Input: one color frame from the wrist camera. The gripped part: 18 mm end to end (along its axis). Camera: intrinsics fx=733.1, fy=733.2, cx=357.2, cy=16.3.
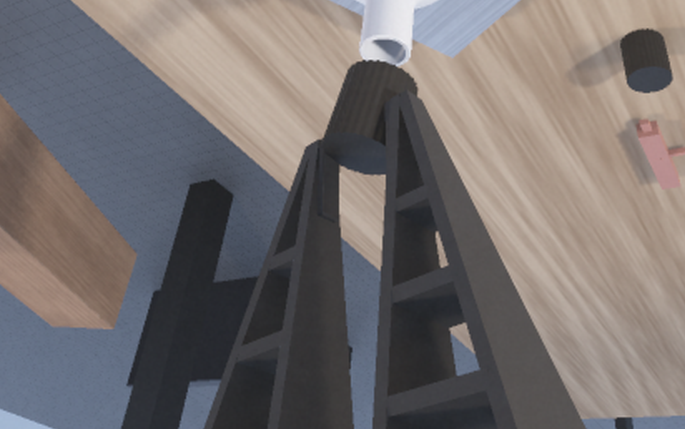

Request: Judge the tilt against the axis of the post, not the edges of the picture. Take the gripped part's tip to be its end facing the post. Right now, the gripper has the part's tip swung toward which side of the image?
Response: Right

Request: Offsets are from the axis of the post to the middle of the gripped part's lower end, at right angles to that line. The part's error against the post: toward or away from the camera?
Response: Away

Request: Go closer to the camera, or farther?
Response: Closer.

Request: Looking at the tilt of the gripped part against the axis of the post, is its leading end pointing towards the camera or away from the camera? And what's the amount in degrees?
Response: Towards, 3°

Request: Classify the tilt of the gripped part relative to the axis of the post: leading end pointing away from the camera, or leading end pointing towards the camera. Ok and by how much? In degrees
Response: Towards, 3°
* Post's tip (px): x=384, y=52
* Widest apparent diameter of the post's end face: 51 px
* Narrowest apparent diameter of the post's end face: 32 px
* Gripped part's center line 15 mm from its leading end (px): x=362, y=143
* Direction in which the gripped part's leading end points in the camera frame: [0.28, -0.74, 0.61]
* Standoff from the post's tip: 7 mm
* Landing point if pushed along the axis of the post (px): x=384, y=56
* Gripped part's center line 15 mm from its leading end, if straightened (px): x=376, y=144
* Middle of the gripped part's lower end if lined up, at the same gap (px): x=382, y=78
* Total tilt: 11°
